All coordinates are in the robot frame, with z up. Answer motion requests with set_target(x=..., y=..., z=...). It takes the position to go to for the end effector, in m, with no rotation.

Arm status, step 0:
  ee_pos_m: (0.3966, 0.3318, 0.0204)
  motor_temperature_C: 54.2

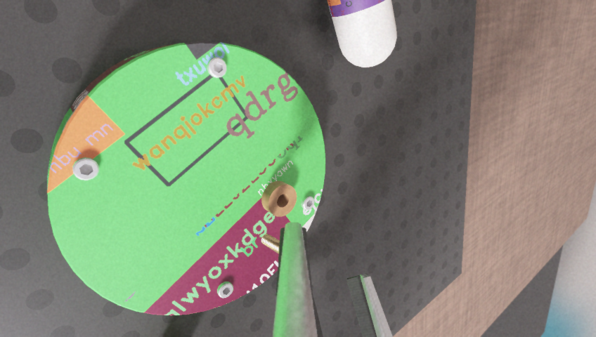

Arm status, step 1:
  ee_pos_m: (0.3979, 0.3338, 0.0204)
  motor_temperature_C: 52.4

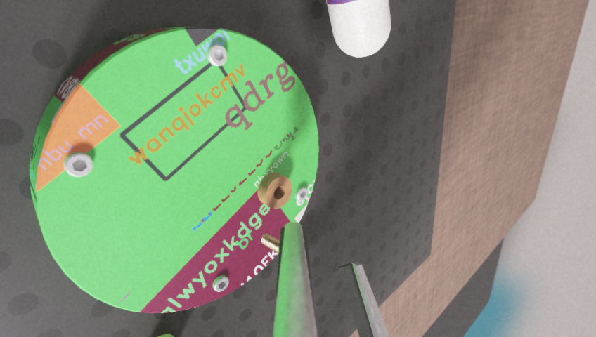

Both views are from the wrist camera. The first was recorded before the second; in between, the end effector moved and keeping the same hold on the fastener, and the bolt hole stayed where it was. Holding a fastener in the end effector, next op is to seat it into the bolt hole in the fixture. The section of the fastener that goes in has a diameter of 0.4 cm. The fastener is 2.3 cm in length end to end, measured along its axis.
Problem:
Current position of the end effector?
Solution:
(0.3979, 0.3338, 0.0204)

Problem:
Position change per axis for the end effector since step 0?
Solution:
(0.0013, 0.0020, 0.0000)
